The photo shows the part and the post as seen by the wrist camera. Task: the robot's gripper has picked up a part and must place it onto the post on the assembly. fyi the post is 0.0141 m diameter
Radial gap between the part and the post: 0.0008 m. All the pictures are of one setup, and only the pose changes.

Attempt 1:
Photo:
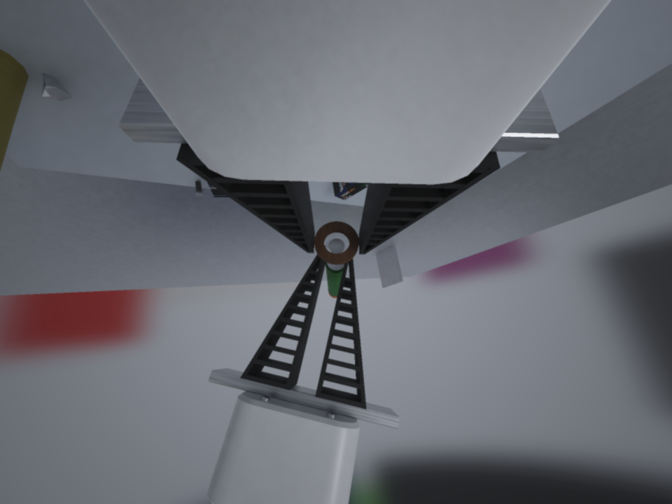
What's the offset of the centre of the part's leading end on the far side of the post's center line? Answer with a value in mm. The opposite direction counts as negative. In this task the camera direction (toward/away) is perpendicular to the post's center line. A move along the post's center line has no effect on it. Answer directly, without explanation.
0

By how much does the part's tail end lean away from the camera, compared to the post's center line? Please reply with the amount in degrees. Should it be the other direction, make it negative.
0

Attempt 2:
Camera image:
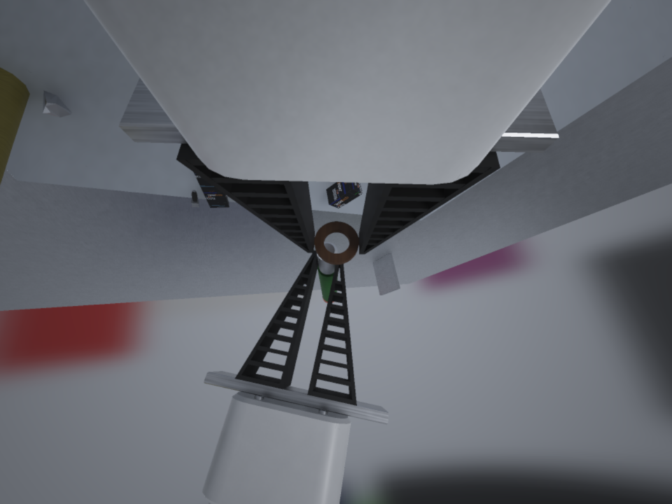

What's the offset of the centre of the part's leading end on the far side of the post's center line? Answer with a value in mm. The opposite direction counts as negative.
-1

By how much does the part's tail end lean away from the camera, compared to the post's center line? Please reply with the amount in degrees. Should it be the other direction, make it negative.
-2

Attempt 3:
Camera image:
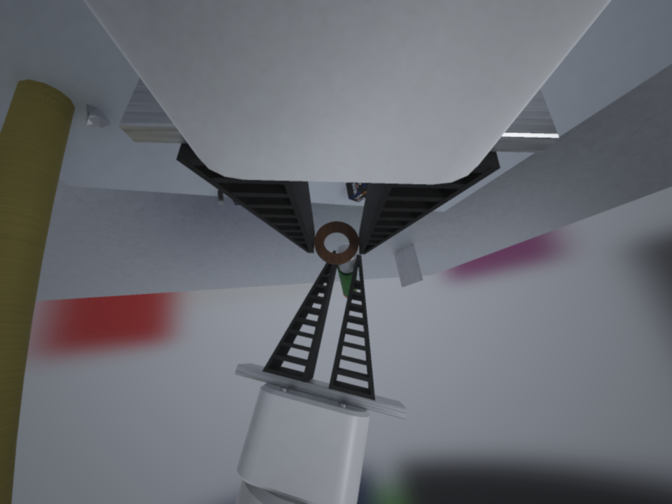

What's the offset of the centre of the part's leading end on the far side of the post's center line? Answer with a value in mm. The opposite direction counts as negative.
-1

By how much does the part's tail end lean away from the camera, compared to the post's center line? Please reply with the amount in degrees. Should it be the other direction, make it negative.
-1

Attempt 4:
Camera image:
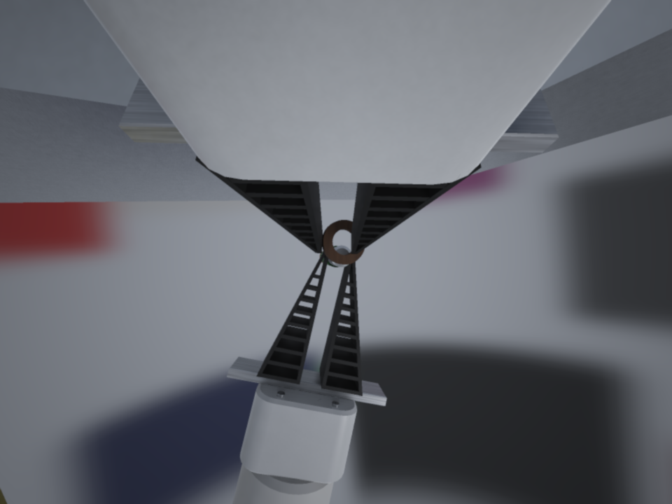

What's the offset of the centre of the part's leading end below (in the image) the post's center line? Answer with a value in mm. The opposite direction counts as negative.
-9

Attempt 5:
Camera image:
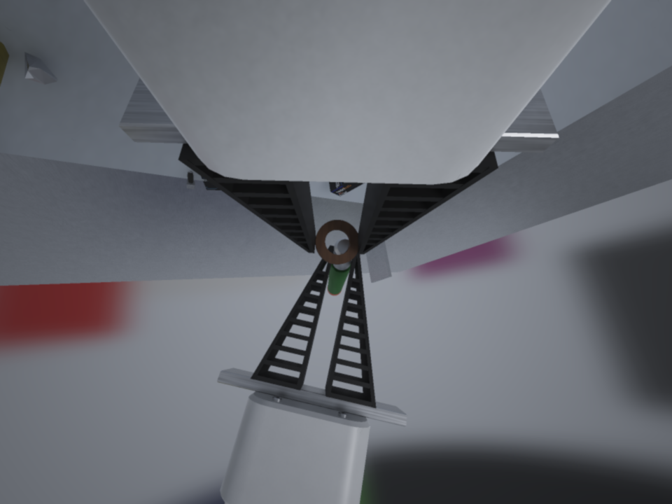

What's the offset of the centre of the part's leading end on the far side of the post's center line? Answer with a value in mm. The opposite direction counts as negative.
0

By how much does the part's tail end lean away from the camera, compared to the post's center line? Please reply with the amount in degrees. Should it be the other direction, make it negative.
-13

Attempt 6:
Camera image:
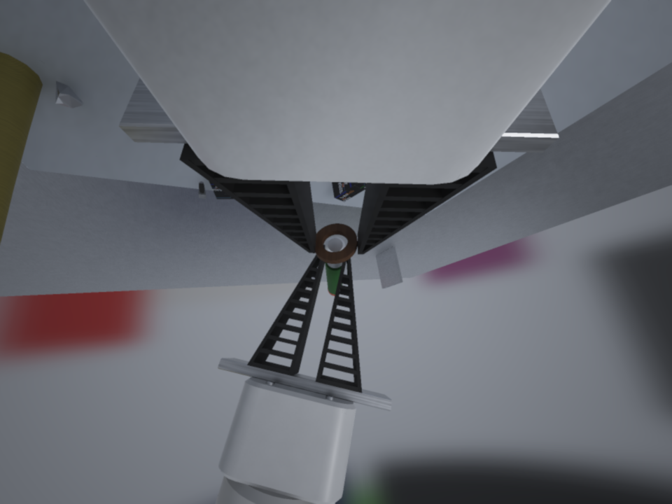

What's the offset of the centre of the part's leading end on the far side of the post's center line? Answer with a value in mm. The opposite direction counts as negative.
-6

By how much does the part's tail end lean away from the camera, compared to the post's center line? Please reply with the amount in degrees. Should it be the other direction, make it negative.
12

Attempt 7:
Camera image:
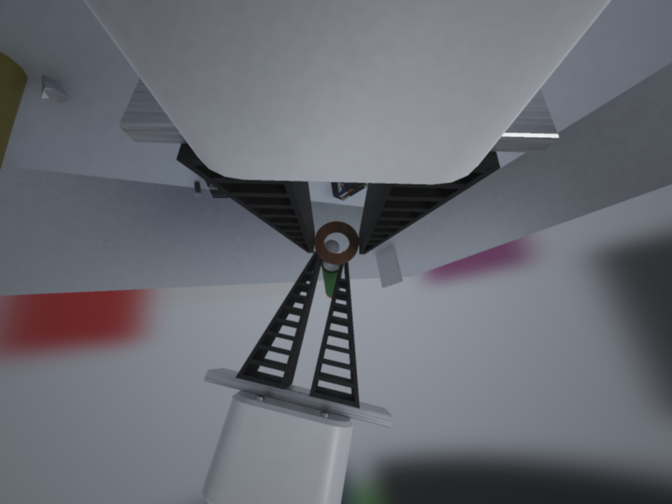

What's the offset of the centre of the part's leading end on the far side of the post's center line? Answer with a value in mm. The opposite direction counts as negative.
0

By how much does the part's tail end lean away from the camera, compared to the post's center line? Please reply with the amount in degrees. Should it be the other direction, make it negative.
0

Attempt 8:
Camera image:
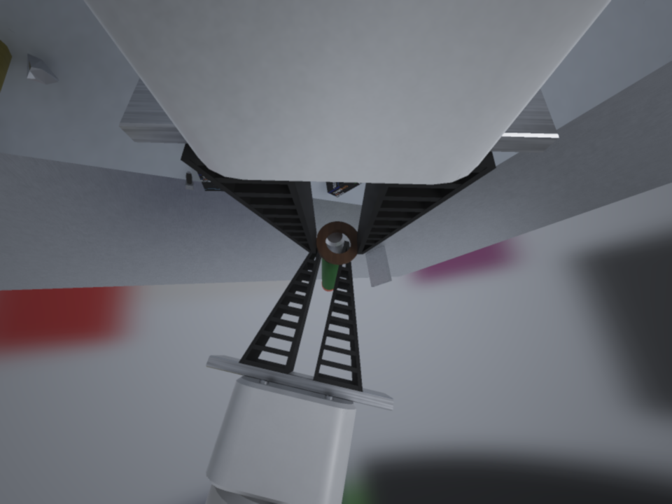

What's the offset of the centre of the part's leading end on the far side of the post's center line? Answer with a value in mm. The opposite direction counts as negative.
-7
